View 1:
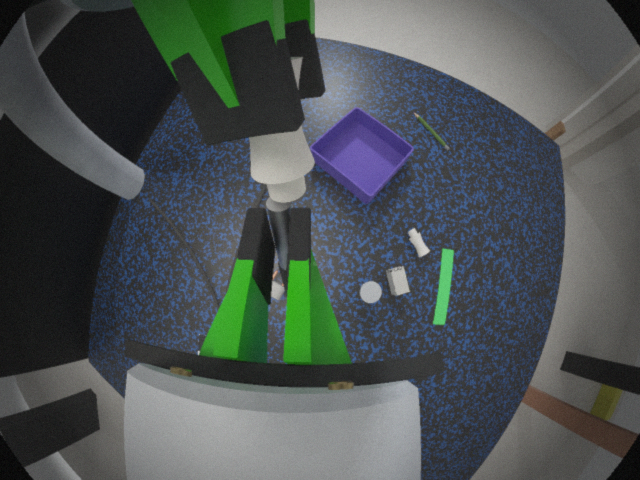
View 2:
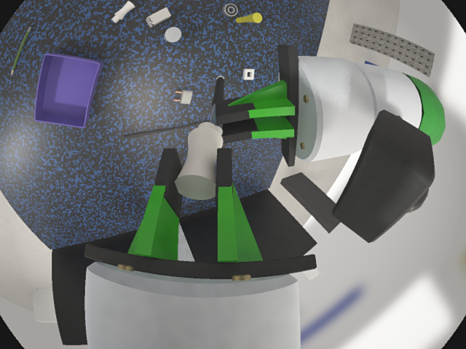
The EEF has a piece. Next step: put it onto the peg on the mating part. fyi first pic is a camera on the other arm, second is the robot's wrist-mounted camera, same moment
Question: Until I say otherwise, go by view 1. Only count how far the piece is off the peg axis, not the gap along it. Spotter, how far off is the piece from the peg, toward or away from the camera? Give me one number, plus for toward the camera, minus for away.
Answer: -4.0 mm

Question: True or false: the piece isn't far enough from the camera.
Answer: False

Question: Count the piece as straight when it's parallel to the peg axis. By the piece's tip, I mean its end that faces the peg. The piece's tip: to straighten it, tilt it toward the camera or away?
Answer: Away, by 6°.

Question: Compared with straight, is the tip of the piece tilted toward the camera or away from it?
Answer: The tip is tilted 6° toward the camera.

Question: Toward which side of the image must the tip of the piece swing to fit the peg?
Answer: Left

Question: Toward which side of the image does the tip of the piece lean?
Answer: Right

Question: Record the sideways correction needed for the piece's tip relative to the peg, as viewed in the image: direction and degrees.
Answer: Left, 5°

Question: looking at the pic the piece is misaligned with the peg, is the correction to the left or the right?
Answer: to the left

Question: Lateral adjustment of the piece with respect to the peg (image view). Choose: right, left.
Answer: Left

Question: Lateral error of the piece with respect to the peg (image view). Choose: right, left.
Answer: Right
